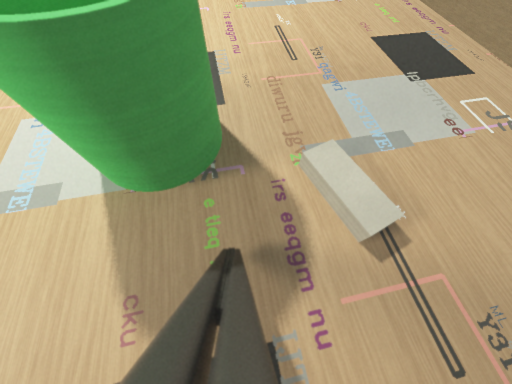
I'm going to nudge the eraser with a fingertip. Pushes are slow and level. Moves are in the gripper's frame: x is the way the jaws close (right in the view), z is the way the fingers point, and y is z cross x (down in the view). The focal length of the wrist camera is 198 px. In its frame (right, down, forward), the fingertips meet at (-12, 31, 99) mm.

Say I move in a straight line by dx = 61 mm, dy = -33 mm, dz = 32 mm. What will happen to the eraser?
It slides, and turns clockwise by about 20° (seen from above).

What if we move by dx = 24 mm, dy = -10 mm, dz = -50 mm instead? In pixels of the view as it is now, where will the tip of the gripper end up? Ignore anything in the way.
(307, 337)
